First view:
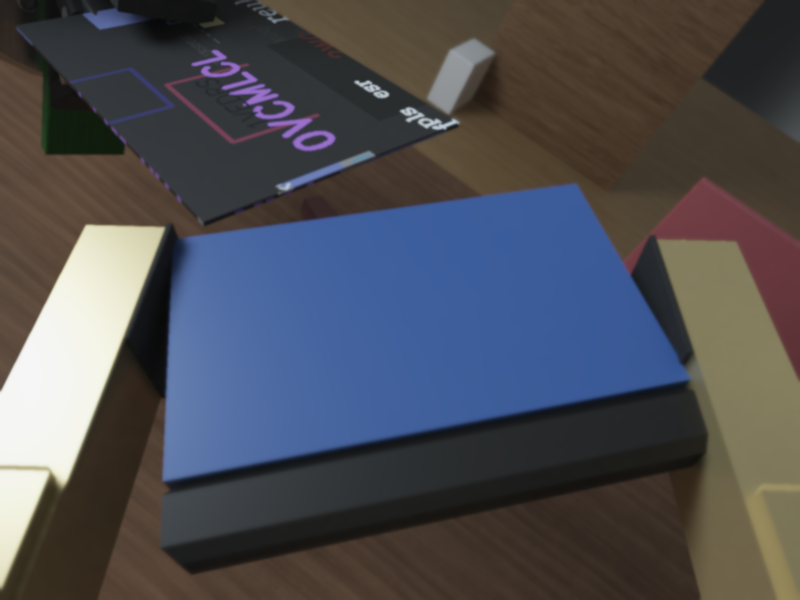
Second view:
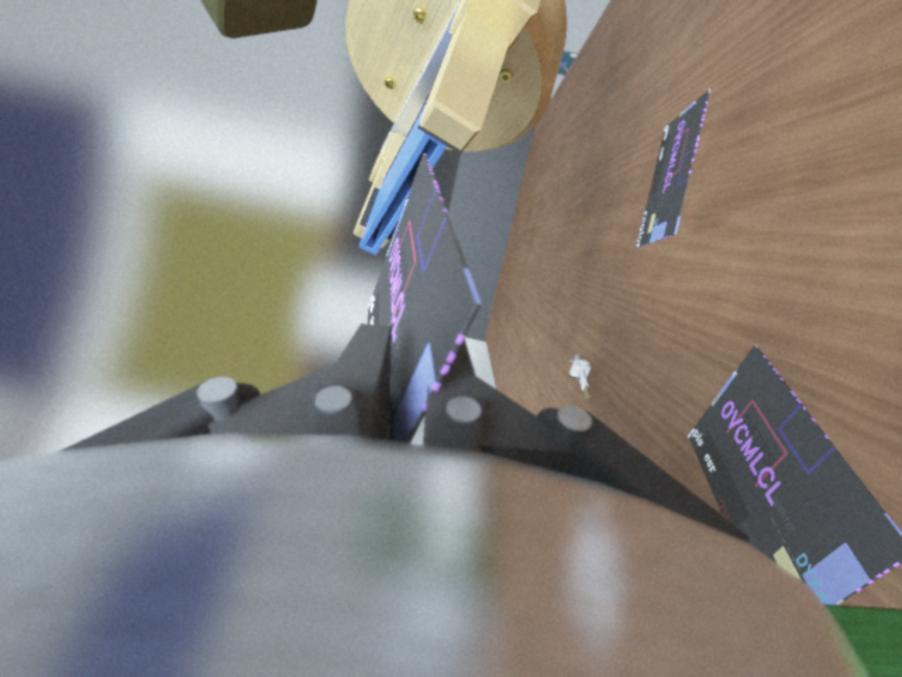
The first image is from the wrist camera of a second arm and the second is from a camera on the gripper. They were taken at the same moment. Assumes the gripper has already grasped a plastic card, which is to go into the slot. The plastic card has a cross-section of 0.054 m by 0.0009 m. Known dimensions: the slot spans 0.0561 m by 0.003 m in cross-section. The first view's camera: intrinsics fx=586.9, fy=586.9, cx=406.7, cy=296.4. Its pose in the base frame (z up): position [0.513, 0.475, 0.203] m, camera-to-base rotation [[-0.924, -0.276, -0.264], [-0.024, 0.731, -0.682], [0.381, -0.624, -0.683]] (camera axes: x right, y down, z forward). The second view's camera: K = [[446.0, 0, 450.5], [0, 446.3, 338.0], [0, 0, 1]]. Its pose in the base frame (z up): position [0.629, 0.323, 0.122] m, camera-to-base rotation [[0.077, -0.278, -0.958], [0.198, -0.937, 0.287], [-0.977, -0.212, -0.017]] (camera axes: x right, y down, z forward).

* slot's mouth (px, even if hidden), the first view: [385, 227]
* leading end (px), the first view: [349, 168]
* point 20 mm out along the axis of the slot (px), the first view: [363, 146]
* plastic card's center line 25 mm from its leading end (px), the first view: [270, 108]
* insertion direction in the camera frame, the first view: [0.21, 0.77, -0.60]
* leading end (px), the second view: [394, 237]
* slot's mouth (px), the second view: [396, 202]
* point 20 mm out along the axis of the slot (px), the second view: [382, 246]
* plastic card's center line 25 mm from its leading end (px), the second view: [396, 273]
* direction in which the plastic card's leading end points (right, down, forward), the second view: [-0.13, -0.57, 0.81]
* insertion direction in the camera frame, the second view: [0.16, -0.84, 0.51]
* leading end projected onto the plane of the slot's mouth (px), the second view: [406, 200]
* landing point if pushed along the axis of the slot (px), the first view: [366, 240]
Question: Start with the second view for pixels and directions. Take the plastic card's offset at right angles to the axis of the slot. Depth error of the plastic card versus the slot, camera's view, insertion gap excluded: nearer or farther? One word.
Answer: nearer
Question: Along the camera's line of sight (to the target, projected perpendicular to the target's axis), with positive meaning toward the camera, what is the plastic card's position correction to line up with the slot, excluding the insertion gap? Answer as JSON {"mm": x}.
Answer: {"mm": -2.6}
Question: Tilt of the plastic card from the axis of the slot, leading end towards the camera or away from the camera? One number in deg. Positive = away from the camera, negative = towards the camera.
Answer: +28.1
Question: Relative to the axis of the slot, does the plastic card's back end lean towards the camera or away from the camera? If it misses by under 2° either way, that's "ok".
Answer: towards
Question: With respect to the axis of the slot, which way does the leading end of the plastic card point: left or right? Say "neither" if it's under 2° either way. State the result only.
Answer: left
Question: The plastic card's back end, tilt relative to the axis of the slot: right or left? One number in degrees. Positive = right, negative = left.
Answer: +7.5
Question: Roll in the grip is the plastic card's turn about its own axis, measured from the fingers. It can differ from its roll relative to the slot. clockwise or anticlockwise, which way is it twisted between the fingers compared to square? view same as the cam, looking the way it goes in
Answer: clockwise
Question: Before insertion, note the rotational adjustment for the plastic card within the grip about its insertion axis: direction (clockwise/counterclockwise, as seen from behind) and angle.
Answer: Counterclockwise, 17.4°
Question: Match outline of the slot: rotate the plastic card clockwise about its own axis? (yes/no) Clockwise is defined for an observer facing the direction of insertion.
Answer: yes
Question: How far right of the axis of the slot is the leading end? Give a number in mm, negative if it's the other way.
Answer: +2.7
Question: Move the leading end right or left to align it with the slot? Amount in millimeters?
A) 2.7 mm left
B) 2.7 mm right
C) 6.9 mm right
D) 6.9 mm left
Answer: A
